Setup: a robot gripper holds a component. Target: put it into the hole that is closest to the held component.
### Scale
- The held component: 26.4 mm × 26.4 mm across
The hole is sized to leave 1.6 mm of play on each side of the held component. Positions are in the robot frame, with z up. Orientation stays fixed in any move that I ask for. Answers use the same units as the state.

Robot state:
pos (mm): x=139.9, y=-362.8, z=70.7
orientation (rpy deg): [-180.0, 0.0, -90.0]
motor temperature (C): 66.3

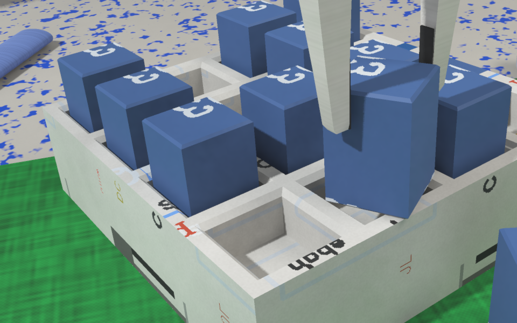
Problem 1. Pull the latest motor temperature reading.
66.3 C
